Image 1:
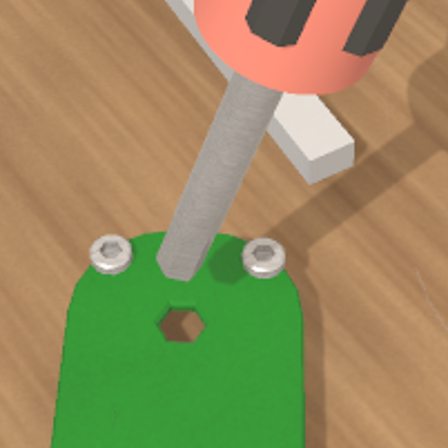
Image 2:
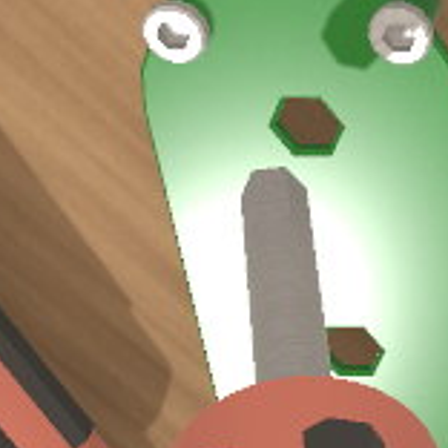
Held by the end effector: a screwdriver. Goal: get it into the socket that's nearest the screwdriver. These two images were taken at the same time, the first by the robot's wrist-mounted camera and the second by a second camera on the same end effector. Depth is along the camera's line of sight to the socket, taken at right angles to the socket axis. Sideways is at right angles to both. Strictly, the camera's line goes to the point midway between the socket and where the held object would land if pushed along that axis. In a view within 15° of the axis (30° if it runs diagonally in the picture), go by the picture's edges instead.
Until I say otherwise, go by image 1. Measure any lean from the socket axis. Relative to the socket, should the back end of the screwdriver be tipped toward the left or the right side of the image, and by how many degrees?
Toward the left side, 17 degrees

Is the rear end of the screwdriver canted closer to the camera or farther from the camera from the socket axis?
closer

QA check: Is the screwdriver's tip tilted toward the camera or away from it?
The tip is tilted 3° away from the camera.

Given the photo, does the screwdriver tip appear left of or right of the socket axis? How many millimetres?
0 mm
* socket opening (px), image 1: [181, 321]
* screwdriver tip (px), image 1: [177, 264]
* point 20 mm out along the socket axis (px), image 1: [175, 231]
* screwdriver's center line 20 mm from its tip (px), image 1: [218, 172]
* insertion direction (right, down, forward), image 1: [0.08, 0.73, 0.68]
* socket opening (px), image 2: [306, 126]
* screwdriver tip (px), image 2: [273, 191]
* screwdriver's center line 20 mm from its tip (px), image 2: [285, 300]
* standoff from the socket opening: 13 mm
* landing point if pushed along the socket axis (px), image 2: [306, 127]
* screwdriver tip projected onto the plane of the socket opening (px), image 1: [181, 322]
